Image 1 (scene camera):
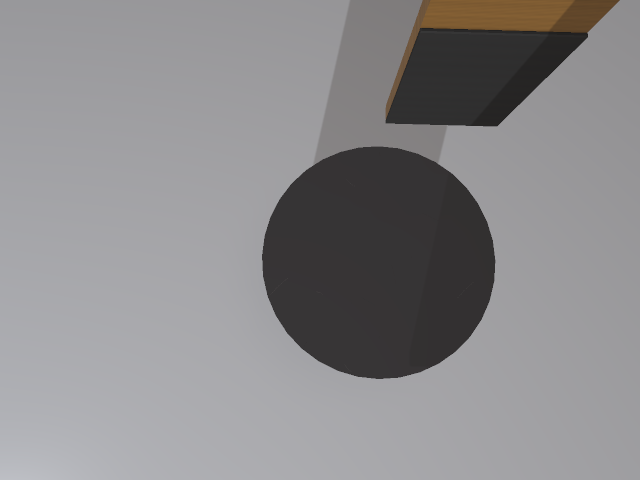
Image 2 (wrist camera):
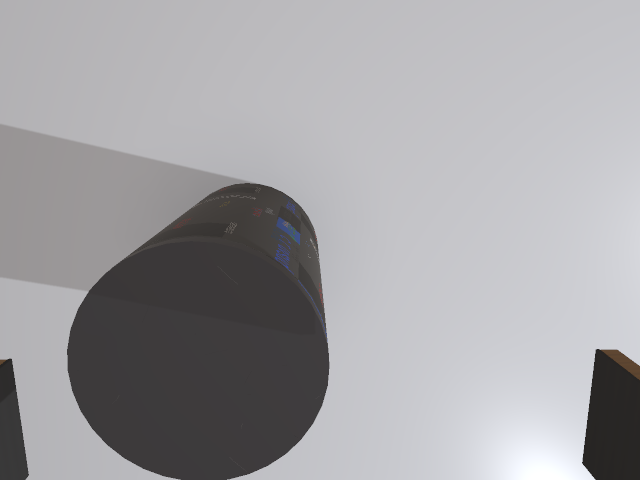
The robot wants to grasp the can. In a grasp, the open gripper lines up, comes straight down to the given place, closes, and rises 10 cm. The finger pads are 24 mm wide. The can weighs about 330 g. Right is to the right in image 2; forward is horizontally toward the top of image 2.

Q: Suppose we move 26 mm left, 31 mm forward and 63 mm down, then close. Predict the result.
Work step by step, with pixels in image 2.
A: Open fingertips: (31, 200) and (398, 197)
Their height above the table: 95 mm
Way in: clear.
The fingers overlap it by 27 mm from their tips.
They meet a corner or a slope.
That's too steep for friction to hold.
Answer: It slips out as the fingers close.

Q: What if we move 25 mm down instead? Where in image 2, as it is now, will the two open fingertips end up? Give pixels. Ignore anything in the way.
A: (78, 358) and (532, 351)

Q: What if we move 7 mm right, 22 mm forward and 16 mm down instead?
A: (82, 277) and (591, 271)

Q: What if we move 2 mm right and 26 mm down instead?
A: (86, 356) and (536, 349)
